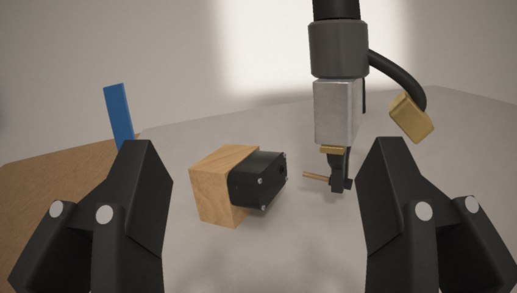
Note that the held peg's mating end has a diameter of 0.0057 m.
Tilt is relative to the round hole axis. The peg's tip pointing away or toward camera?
toward
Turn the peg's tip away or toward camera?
away
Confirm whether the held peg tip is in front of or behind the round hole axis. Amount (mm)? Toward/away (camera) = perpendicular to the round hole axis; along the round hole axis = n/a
Hard to tell from this view: probably between 1 mm in front and 12 mm behind. A closer look or another angle would help.
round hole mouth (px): (282, 169)
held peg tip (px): (303, 173)
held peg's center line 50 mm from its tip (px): (348, 184)
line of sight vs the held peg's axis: 80°
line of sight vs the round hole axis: 68°
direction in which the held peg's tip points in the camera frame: [-0.92, -0.20, 0.34]
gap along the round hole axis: 23 mm
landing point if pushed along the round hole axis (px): (283, 171)
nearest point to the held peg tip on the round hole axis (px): (302, 171)
